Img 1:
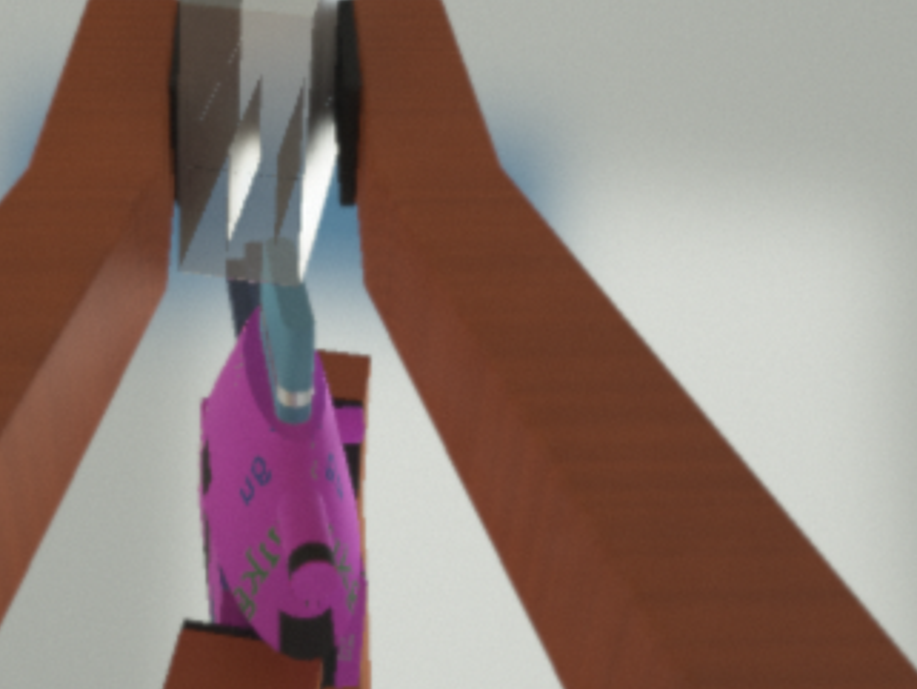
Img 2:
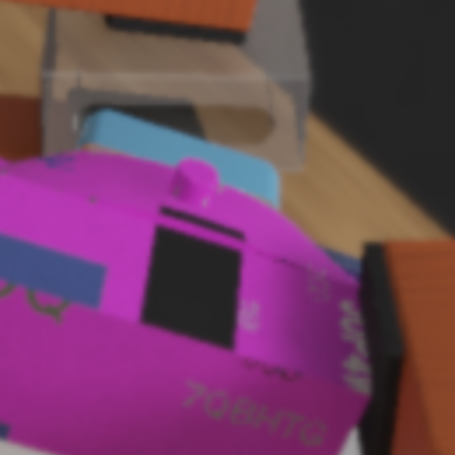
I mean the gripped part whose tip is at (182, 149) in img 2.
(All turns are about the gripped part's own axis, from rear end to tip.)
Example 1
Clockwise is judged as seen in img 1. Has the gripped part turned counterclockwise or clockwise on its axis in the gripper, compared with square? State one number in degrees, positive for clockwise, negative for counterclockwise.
-17
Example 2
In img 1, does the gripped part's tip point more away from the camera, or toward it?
Toward
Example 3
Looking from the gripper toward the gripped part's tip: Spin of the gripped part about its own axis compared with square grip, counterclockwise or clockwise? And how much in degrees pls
17° clockwise
